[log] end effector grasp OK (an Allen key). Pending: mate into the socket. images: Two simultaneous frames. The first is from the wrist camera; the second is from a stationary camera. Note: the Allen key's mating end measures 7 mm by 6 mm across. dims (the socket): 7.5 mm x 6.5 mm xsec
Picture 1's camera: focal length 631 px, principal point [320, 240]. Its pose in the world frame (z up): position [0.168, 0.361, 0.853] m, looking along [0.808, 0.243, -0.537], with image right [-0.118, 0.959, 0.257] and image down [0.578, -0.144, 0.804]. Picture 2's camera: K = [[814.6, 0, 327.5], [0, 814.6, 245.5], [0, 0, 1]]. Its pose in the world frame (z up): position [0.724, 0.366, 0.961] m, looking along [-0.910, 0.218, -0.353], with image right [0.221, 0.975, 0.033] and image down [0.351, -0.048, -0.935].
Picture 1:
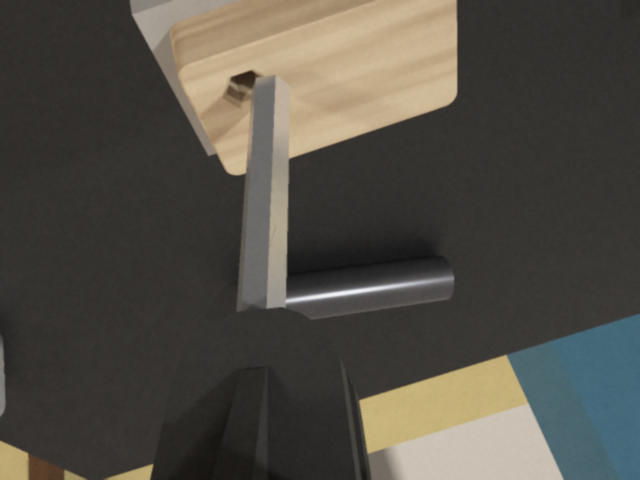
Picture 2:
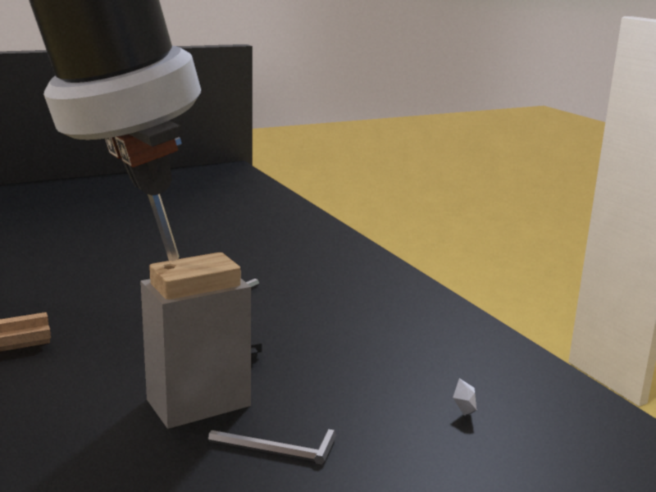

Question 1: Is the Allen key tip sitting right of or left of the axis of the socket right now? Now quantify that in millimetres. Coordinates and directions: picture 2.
3.2 mm right
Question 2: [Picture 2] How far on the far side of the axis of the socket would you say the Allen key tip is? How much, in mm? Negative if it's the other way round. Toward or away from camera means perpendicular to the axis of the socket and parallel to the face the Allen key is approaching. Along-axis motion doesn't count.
3.4
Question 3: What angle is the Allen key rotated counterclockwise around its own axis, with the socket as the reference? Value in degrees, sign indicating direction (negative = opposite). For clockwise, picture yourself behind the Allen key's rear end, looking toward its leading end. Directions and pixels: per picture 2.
1
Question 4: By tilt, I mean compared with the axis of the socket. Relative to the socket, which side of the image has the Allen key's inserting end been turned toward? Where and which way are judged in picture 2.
Right
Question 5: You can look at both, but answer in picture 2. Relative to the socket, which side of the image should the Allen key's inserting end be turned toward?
Left
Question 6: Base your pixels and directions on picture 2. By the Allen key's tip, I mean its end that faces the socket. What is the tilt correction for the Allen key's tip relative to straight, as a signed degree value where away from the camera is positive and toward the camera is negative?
-3°
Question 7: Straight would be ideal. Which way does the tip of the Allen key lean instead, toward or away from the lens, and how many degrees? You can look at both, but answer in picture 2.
Away from the lens, 3°
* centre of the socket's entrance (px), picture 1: [247, 89]
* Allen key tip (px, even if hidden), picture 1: [270, 87]
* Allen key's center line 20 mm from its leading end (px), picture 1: [266, 178]
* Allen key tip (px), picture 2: [174, 258]
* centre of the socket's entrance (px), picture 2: [169, 266]
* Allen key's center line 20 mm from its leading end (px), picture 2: [165, 230]
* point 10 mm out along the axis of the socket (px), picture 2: [168, 251]
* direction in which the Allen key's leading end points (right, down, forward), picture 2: [0.19, 0.88, 0.44]
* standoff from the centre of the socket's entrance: 3.6 mm
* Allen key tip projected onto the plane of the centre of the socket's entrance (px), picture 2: [174, 264]
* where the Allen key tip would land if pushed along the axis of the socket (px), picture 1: [266, 73]
